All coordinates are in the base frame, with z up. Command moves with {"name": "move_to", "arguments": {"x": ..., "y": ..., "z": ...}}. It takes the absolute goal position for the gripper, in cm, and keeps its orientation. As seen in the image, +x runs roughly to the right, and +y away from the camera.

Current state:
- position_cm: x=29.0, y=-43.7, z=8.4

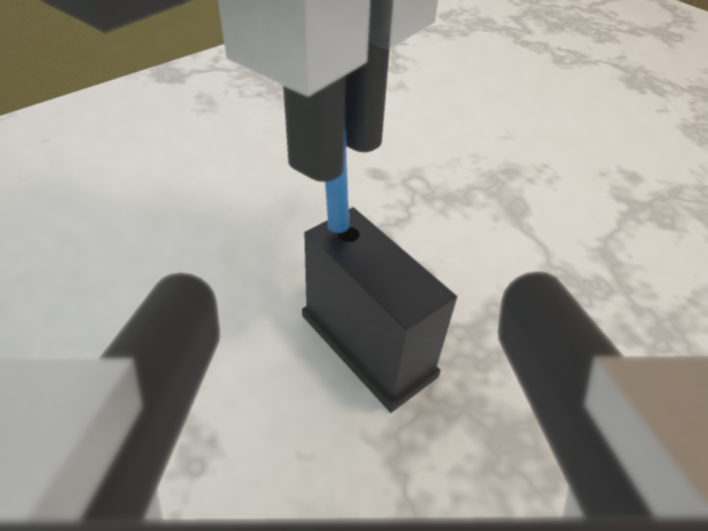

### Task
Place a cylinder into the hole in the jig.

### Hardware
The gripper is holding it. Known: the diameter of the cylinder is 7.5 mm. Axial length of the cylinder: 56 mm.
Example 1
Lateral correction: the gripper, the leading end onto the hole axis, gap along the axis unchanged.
{"name": "move_to", "arguments": {"x": 29.4, "y": -43.7, "z": 8.4}}
